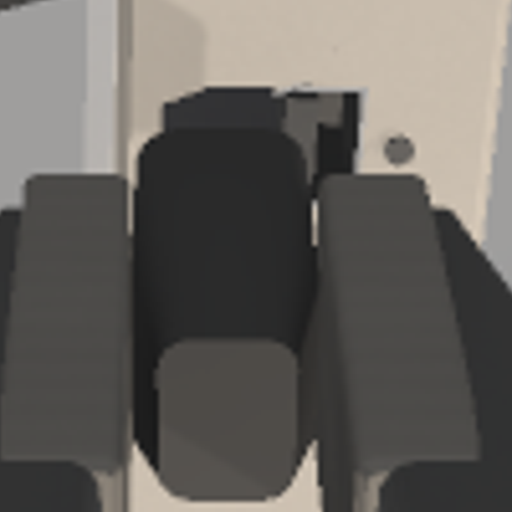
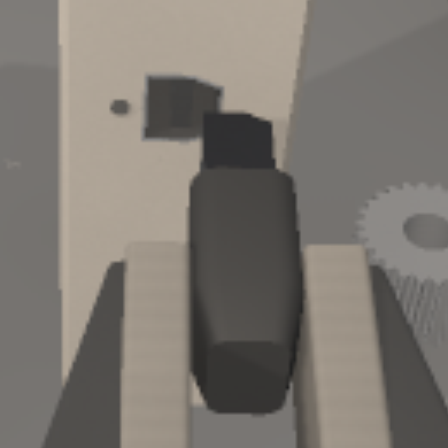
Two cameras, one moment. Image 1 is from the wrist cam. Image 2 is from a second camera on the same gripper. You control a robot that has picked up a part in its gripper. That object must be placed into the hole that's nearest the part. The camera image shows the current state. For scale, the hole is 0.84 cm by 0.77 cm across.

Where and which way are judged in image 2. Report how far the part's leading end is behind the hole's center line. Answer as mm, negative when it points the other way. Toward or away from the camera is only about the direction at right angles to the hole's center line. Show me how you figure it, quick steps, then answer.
Image 2: leading end at (235, 140), hole at (182, 109)
Image 1: leading end at (216, 141), hole at (300, 146)
Let g be the gap along the axis, d the offset away from image 2's camera, and s the offset to the right in image 2
s ≈ 5.6 mm
In image 2 it looks 3.3 mm out along the axis: 0.63 g + 0.78 d - 0.02 s = 3.3
In image 1 it looks -1.0 mm out along the axis: 0.46 g - 0.89 d - 0.07 s = -1.0
Solving: g = 2.8 mm, d = 2.1 mm
Answer: +2.1
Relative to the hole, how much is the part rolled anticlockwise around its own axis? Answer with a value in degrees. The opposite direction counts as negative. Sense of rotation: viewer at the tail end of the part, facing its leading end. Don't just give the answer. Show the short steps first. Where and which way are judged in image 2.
Across its leading end, its midline runs from (201, 139) to (270, 140)
Matched to the hole, that would run from (201, 138) to (269, 141)
So it's rolled about 2° anticlockwise
Answer: +2
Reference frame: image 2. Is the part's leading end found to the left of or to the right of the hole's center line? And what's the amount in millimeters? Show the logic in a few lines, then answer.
Leading end at (235, 140), hole at (182, 109)
Gap along the axis ≈ 2.8 mm
Pushed straight in, it lands at (235, 123)
Its miss has a component of 52.4 px to the right
Scale that way ≈ 9.31 px/mm
Offset = 52.4 / 9.31 = 5.6 mm
Answer: Right, 5.6 mm
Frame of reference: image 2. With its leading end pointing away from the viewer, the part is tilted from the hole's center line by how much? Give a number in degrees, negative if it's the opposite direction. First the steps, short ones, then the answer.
If it were straight, the part would be seen about 40° from end-on
It's seen about 40° from end-on
Its tail end leans 40 - 40 = 0°
Answer: 0
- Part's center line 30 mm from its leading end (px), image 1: (225, 390)
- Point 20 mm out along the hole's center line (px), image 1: (318, 298)
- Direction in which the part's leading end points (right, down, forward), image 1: [0.03, -0.47, 0.88]
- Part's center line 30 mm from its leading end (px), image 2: (245, 353)
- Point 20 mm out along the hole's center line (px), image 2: (182, 240)
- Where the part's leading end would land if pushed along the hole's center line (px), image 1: (215, 122)
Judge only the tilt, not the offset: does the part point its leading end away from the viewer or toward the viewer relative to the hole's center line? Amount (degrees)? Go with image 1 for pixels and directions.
0°
